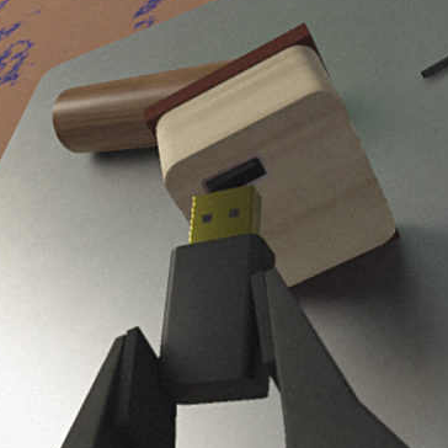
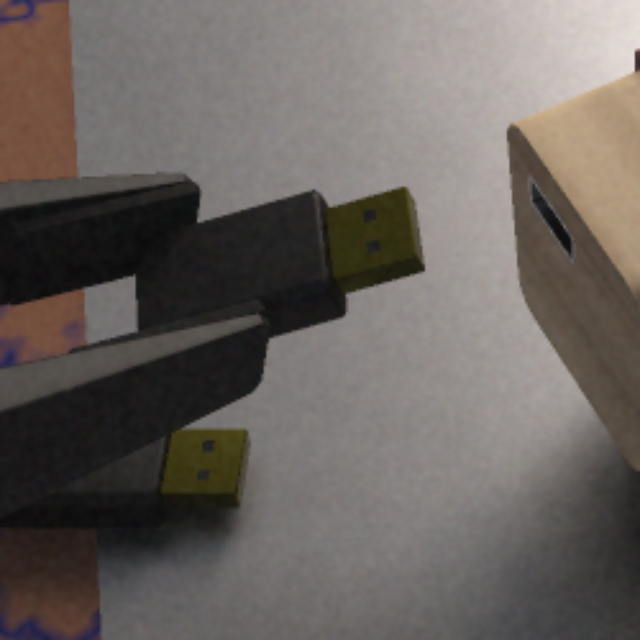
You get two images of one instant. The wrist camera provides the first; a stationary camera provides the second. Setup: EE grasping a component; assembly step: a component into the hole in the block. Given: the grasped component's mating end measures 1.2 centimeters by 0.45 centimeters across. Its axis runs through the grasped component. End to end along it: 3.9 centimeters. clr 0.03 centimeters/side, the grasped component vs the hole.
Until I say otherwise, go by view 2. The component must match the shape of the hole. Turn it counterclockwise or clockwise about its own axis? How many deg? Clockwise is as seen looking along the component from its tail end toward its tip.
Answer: Counterclockwise, 2°
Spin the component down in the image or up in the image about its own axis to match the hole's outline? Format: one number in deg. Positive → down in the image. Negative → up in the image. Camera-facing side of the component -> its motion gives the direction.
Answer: -2
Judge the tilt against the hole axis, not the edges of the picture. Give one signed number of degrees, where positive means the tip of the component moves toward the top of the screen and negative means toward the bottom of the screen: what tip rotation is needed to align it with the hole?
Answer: 8
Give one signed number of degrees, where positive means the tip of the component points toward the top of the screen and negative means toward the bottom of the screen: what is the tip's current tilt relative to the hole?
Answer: -8
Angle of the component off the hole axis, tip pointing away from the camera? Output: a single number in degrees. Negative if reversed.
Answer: -22
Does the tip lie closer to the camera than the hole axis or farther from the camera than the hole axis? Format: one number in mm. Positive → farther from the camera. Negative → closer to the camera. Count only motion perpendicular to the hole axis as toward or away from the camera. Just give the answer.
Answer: -8.6
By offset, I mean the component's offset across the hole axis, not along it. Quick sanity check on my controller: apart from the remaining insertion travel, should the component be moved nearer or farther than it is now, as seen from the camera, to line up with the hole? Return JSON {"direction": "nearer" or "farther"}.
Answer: {"direction": "farther"}
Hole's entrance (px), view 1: (235, 178)
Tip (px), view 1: (227, 196)
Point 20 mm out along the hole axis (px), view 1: (251, 234)
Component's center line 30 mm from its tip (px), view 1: (215, 344)
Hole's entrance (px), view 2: (551, 219)
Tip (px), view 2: (416, 228)
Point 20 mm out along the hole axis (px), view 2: (426, 274)
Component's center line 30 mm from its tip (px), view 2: (208, 287)
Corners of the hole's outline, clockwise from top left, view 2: (530, 178), (571, 238), (572, 260), (532, 201)
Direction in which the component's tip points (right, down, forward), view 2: [0.96, -0.27, -0.02]
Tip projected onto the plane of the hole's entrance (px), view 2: (548, 171)
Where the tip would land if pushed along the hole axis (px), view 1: (213, 140)
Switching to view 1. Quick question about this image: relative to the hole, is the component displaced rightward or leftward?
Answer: It's displaced leftward.
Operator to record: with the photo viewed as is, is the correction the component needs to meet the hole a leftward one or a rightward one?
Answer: Rightward
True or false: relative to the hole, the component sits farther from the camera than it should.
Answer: False
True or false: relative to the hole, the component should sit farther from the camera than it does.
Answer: True
